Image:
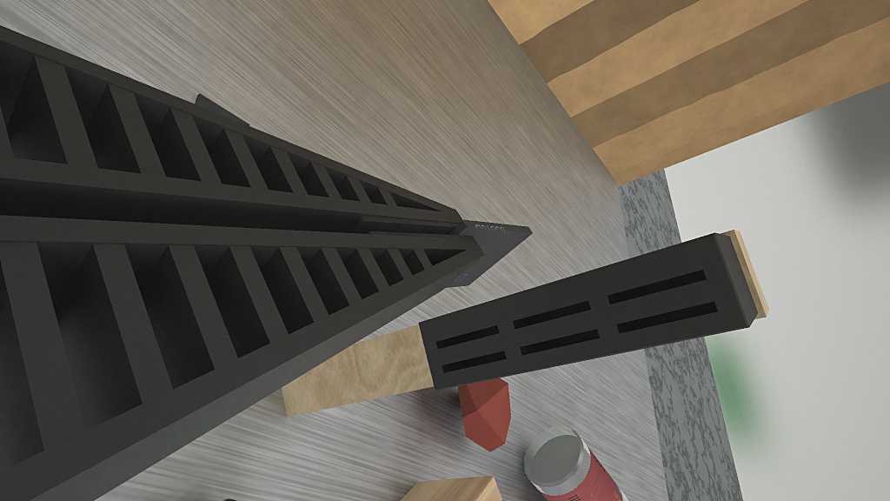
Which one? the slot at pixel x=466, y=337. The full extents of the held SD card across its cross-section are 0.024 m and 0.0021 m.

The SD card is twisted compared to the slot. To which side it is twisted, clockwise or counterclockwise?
Counterclockwise
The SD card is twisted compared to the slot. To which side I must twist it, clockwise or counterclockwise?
Clockwise
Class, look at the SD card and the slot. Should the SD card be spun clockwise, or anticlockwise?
clockwise
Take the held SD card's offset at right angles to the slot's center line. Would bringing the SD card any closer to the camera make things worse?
Yes
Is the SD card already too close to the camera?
Yes
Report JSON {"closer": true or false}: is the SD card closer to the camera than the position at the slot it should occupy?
{"closer": true}
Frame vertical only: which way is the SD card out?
Toward the top
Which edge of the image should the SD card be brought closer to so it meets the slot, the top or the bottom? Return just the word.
bottom
